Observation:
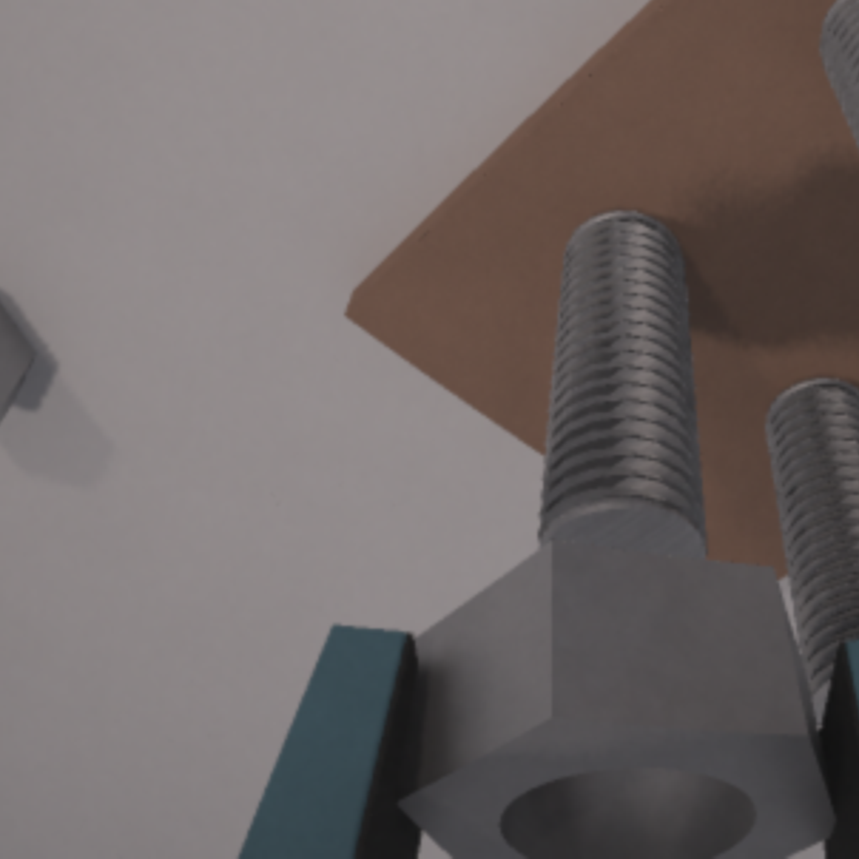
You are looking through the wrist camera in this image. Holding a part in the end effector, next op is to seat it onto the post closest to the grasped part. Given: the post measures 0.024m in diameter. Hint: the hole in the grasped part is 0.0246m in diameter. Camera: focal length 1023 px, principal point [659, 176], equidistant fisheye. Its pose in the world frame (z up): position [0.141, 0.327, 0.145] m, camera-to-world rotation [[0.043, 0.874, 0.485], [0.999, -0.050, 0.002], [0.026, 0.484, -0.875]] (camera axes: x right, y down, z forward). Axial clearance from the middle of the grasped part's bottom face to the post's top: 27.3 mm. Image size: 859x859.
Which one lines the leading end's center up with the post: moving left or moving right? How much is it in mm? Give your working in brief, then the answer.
Leading end at [618, 664], post at [622, 561]
Gap along the axis ≈ 27.3 mm
Pushed straight on, it lands at [618, 488]
Its miss has a component of 3.6 px left
Scale that way ≈ 7.58 px/mm
Offset = 3.6 / 7.58 = 0.5 mm
=> right, 0.5 mm
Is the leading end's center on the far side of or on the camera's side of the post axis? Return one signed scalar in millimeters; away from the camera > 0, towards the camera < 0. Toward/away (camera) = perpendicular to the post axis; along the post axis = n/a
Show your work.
Leading end at [618, 664], post at [622, 561]
Gap along the axis ≈ 27.3 mm
Pushed straight on, it lands at [618, 488]
Its miss has a component of 72.9 px towards the camera
Scale that way ≈ 4.92 px/mm
Offset = 72.9 / 4.92 = 14.8 mm
=> -14.8
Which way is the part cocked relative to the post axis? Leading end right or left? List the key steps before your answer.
Leading end at [618, 664]
20 mm back along its center line: [628, 824]
If it were straight, that would be at [618, 826]
The difference has a component of 9.6 px right
At about 10.42 px/mm, that's 9.6 / 10.42 = 0.9 mm
Its rear end leans asin(0.9 / 20) = 3° that way, so its leading end points left
=> left
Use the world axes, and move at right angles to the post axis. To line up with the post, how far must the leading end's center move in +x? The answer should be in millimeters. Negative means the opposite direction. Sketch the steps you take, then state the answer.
Move right ≈ 0.5 mm, along [0.07, 1.00, 0.00]
Move away from the camera ≈ 14.8 mm, along [1.00, -0.07, 0.00]
x: 0.5 × 0.07 + 14.8 × 1.0 = 14.8 mm
=> 14.8
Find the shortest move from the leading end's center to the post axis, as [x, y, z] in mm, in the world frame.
[14.8, -0.6, 0.0]
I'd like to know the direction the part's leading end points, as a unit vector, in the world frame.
[0.03, -0.05, -1.00]
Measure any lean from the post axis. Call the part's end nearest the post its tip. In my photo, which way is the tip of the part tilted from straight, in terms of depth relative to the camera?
Away from the camera
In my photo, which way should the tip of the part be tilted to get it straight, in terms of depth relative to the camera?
Toward the camera
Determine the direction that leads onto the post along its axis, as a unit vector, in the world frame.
[0.00, 0.00, -1.00]
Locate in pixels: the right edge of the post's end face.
[701, 560]
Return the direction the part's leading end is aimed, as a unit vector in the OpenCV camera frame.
[-0.07, -0.46, 0.89]
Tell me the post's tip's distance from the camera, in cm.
14.3 cm
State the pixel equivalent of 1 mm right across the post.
7.3
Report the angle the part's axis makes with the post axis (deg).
3°
